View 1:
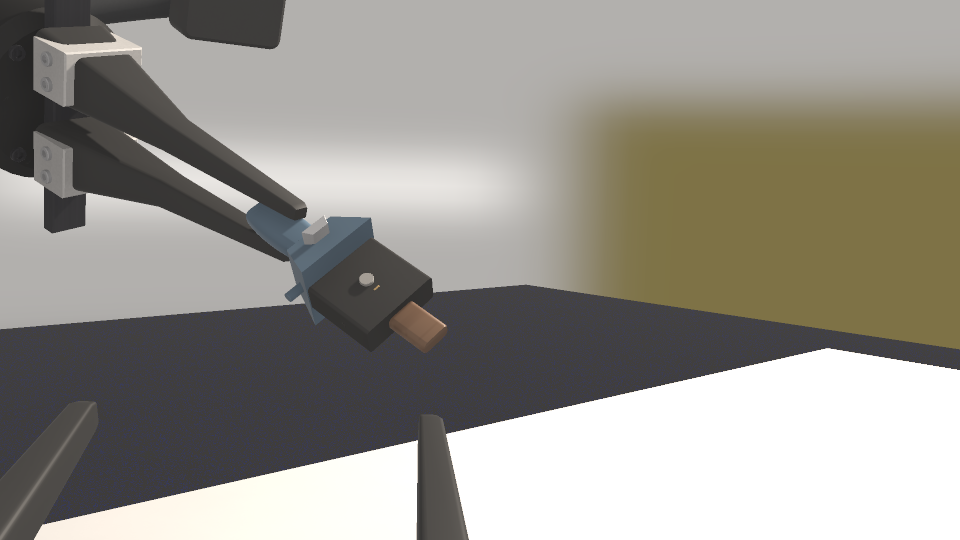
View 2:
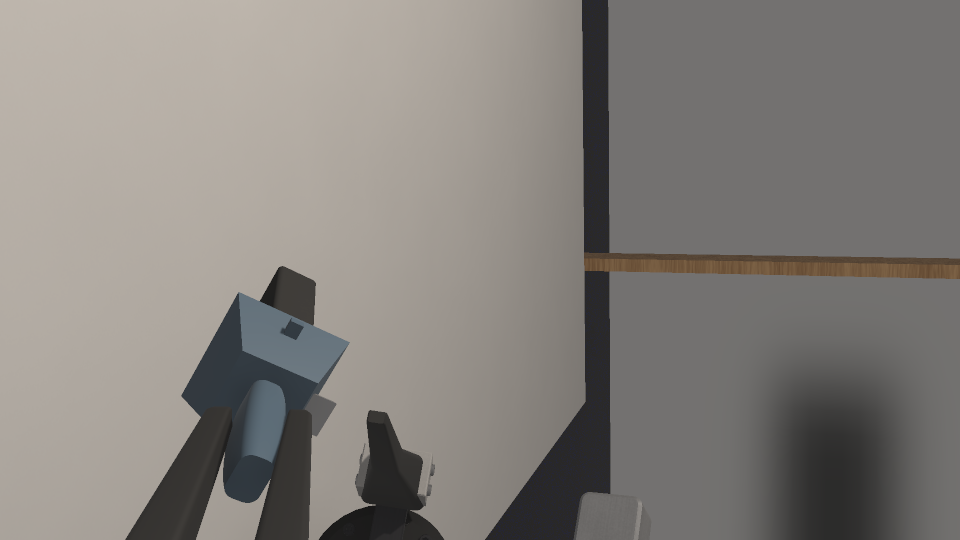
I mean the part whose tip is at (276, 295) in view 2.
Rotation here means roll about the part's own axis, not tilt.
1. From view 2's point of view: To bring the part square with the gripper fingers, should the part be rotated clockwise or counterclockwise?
Counterclockwise
